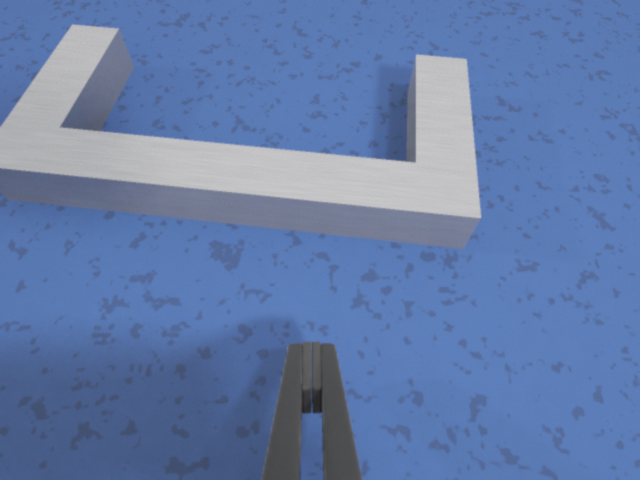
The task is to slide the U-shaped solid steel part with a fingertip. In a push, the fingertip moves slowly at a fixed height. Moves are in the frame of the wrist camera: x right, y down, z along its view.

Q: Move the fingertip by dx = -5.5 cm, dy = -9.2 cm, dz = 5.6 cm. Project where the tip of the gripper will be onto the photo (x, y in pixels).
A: (178, 88)

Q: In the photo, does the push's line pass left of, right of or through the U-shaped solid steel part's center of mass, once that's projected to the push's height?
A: Left of it

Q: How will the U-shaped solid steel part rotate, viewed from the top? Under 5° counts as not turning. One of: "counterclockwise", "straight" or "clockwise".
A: clockwise

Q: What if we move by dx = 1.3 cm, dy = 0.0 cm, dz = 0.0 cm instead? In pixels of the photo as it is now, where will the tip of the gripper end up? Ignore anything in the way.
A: (357, 352)

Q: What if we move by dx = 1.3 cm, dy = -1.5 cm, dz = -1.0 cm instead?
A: (361, 304)

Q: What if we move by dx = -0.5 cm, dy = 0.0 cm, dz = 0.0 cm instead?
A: (294, 352)
